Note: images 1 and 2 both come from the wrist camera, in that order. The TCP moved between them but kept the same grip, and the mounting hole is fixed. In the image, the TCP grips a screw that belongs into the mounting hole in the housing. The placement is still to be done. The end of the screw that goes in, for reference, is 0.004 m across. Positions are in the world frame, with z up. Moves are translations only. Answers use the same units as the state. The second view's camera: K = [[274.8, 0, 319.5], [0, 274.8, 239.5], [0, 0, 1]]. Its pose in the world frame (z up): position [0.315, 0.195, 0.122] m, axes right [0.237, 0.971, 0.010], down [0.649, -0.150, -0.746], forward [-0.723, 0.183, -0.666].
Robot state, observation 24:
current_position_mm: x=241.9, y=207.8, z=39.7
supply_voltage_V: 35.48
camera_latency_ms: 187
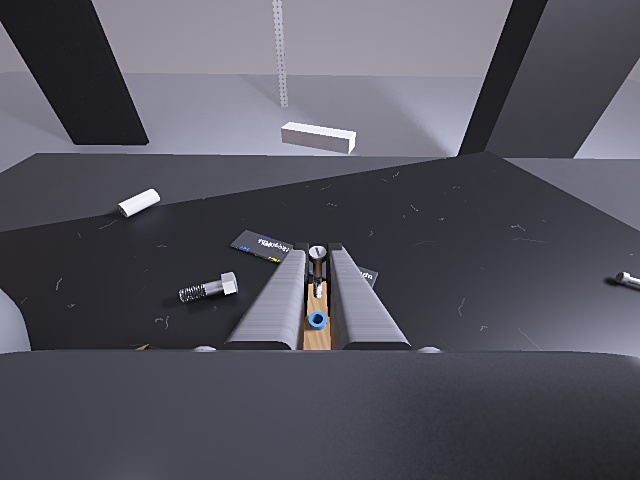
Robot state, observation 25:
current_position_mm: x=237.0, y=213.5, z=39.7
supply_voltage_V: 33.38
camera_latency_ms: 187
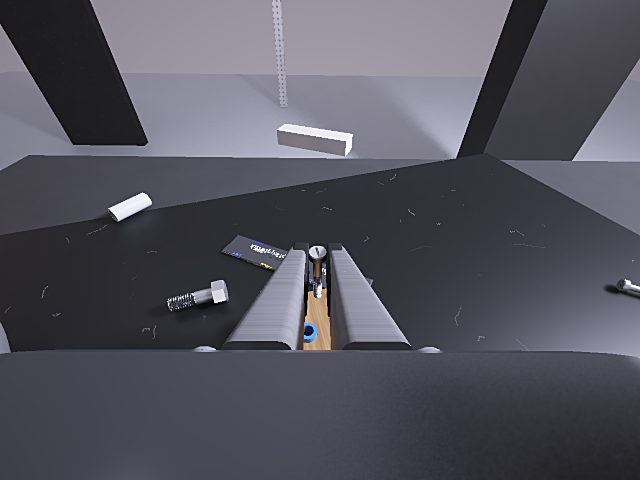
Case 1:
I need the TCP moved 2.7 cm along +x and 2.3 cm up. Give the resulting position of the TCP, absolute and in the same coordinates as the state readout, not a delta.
x=264.0, y=213.5, z=62.7
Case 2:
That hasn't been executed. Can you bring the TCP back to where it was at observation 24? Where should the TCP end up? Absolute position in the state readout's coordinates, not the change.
x=241.9, y=207.8, z=39.7
